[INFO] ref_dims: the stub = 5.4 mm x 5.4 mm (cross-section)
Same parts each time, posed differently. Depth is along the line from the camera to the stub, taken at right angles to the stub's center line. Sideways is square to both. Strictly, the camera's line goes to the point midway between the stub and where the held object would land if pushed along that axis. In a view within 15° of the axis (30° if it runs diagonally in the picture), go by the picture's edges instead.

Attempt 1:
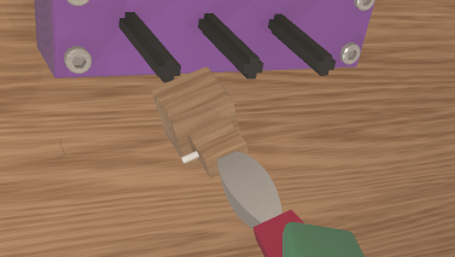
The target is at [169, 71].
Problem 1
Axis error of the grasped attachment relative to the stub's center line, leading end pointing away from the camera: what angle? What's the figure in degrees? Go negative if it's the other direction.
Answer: -2

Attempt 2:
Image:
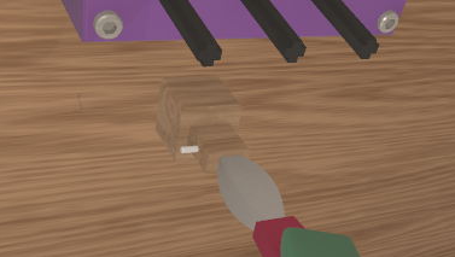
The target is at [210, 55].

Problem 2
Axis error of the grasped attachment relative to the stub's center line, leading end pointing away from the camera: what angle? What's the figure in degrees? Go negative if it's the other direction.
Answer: 5

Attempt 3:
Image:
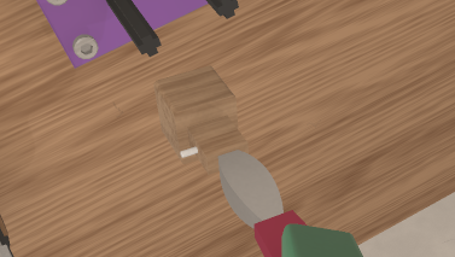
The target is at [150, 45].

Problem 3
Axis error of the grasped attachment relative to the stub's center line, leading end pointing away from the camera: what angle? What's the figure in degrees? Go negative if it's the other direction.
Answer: 0

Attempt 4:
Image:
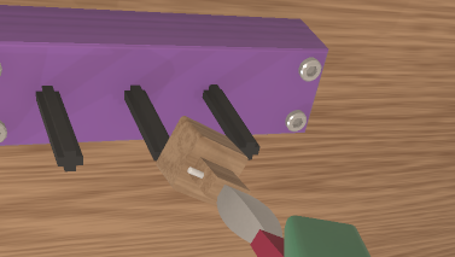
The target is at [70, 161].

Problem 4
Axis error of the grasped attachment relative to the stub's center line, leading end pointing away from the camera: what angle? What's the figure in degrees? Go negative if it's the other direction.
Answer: 10

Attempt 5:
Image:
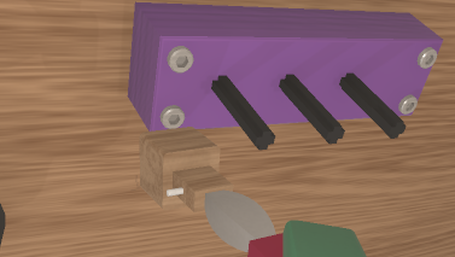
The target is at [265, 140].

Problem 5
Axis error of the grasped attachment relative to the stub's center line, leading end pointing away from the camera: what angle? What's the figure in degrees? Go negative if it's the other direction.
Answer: 7

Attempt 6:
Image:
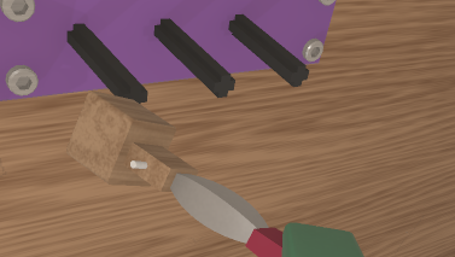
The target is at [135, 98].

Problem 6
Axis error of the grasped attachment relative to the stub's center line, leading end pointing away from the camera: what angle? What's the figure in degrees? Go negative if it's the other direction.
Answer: -10

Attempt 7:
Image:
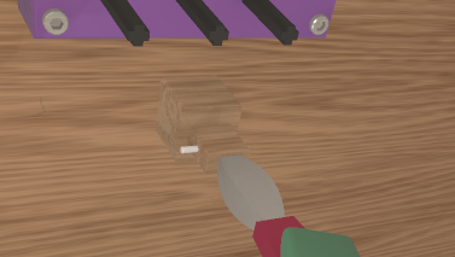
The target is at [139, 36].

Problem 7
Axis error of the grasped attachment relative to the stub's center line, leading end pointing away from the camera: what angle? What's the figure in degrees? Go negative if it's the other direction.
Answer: 0
